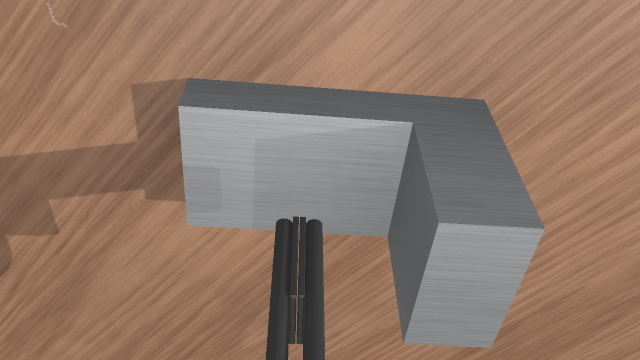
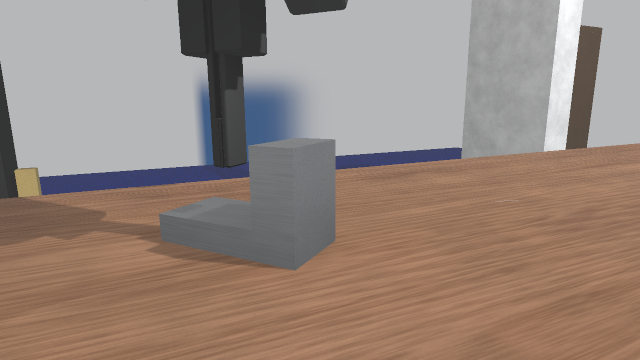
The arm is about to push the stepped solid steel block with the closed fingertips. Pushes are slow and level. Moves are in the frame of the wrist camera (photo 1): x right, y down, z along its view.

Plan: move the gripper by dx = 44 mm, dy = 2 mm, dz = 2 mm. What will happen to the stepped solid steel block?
It slides along with almost no turn.

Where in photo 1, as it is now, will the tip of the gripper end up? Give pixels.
(494, 248)

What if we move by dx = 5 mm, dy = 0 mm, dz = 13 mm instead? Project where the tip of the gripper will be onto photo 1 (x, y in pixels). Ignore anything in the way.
(320, 234)

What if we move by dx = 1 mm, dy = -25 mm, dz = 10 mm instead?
(305, 129)

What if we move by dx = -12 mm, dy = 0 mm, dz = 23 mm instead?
(254, 231)

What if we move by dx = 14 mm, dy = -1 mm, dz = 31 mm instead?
(353, 225)

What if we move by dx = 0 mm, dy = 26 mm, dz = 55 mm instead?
(305, 303)

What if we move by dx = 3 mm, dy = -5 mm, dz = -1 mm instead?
(313, 219)
